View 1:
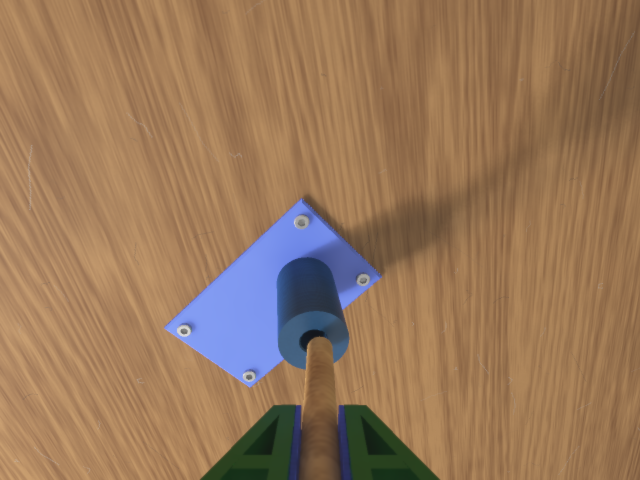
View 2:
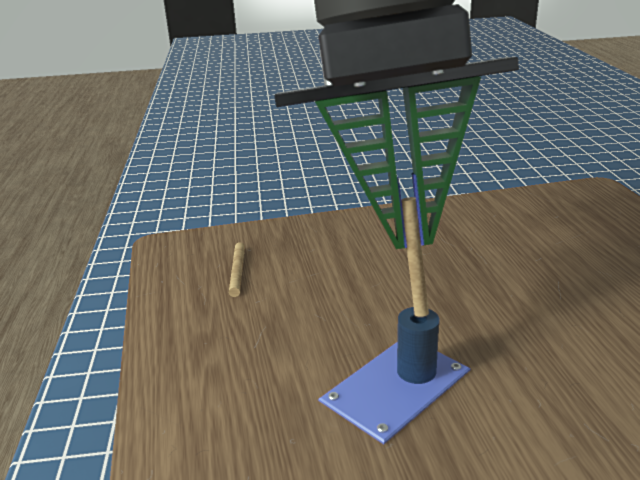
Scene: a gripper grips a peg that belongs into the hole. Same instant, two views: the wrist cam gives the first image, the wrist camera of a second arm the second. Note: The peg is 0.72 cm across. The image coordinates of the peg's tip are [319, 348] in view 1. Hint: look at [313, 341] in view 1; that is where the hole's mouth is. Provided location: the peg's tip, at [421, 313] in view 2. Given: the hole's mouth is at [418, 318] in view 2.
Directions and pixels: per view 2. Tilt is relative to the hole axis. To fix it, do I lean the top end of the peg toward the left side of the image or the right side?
Right side
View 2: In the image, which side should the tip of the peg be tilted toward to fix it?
Left
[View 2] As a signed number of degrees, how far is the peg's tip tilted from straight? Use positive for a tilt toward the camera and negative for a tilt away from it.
+12.2°
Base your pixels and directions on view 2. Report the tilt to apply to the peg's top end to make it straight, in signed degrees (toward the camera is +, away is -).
+12.2°
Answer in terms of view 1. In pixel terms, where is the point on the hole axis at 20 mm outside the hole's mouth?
[321, 392]
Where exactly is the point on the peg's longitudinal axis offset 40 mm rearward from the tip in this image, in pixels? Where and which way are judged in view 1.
[319, 441]
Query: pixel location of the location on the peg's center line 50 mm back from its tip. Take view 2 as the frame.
[410, 219]
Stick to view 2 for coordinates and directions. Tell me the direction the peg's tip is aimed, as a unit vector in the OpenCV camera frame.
[0.15, 0.95, 0.26]
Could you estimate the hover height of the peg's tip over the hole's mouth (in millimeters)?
3.1 mm
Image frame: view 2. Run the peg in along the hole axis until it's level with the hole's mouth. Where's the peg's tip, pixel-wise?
[421, 318]
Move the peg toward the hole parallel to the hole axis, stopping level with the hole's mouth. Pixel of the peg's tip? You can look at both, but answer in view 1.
[318, 341]
